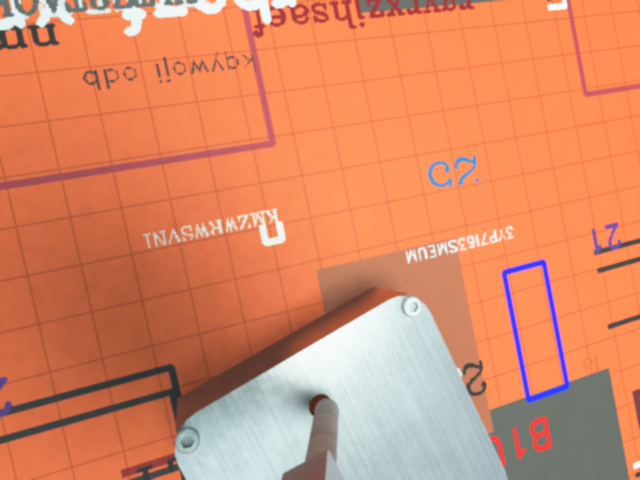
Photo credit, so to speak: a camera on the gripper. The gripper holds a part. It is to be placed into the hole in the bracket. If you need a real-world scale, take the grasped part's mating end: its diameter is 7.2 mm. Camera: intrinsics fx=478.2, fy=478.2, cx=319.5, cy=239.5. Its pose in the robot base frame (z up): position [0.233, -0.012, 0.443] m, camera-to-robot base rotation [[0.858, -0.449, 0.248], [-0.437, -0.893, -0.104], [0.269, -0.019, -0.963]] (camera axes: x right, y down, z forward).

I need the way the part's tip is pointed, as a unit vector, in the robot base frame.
[0.29, -0.14, -0.95]

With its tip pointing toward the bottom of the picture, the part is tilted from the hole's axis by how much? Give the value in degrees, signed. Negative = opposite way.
0

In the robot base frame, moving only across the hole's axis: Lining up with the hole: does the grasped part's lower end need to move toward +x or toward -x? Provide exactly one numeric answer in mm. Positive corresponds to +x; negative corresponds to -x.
-0.6

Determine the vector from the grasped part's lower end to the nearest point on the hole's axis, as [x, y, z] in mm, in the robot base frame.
[-0.6, -0.1, 0.0]

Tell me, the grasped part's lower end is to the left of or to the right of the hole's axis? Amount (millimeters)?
0.5 mm right
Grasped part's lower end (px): x=326, y=410
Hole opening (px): x=320, y=406
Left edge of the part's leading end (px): x=314, y=410
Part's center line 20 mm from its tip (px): x=323, y=436
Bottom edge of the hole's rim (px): x=320, y=418
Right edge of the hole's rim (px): x=332, y=405
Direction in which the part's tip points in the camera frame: [0.06, 0.01, 1.00]

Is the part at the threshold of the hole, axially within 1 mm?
No
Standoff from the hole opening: 5.4 mm
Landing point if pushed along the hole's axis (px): x=321, y=404
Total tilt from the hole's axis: 19 degrees
